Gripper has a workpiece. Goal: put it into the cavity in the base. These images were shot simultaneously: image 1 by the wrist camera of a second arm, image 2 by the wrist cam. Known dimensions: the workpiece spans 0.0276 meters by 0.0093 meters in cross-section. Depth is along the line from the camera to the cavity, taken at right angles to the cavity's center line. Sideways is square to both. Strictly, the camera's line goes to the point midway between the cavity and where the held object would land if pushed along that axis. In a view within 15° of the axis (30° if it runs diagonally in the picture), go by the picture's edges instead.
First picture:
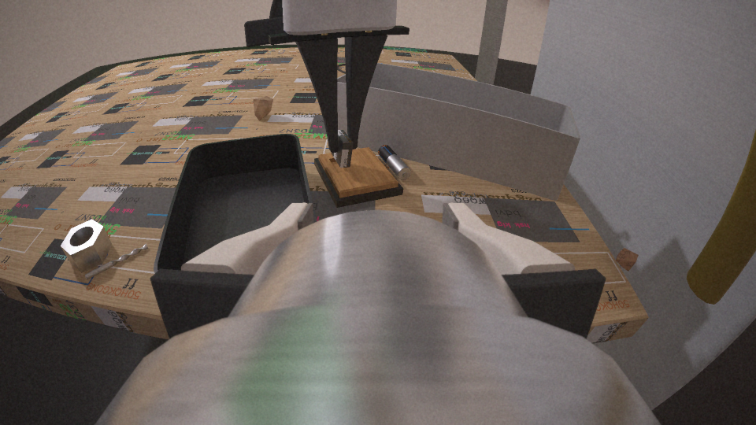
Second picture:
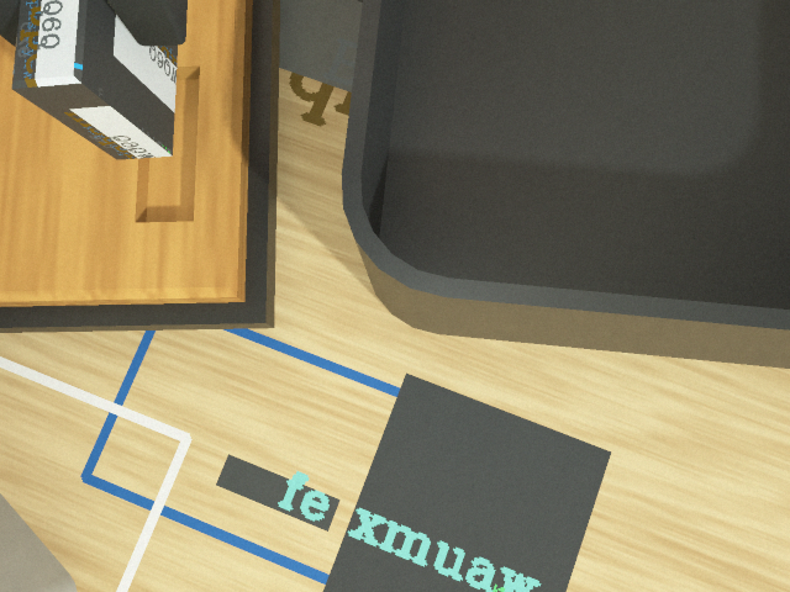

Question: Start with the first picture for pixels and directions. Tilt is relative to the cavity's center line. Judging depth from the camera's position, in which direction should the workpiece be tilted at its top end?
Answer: Toward the camera's position
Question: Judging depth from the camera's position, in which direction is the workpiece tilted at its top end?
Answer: Away from the camera's position
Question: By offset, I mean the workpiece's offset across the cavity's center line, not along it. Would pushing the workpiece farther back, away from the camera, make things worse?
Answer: No
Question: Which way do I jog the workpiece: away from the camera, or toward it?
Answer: away
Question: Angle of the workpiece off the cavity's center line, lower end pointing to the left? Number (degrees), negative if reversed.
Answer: 6
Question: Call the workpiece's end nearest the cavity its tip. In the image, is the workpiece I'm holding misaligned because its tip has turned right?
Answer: No
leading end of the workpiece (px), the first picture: (340, 160)
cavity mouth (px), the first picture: (338, 164)
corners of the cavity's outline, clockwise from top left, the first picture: (328, 158), (338, 157), (347, 171), (337, 173)
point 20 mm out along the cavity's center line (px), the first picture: (338, 146)
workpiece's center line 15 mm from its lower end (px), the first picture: (342, 146)
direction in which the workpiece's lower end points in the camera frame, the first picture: [-0.15, 0.81, 0.57]
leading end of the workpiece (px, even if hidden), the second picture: (151, 78)
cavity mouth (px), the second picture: (168, 142)
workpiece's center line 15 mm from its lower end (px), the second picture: (98, 26)
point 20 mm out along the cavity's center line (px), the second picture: (116, 87)
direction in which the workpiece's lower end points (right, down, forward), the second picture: [0.14, 0.17, 0.98]
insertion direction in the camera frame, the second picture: [0.04, 0.17, 0.98]
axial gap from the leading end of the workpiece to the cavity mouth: 8.5 mm
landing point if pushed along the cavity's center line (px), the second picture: (170, 102)
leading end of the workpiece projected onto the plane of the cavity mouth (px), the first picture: (340, 168)
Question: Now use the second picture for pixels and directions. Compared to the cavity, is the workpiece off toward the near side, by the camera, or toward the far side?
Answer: Toward the far side, 5.6 mm.
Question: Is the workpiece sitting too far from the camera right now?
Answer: Yes
